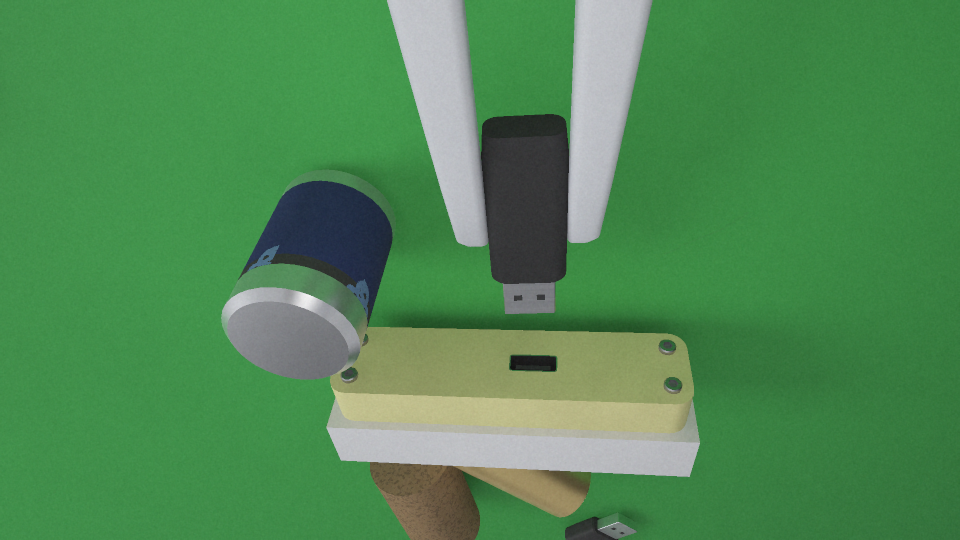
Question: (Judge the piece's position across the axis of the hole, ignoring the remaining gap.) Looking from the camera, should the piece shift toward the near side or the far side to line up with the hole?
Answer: Far side
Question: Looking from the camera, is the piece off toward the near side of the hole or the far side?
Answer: Near side
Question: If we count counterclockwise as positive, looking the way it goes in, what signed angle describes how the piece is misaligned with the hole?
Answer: 4°
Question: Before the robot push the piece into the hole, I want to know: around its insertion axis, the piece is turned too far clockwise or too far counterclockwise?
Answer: Too far counterclockwise
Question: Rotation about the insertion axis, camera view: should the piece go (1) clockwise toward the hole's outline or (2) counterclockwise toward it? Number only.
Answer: 1
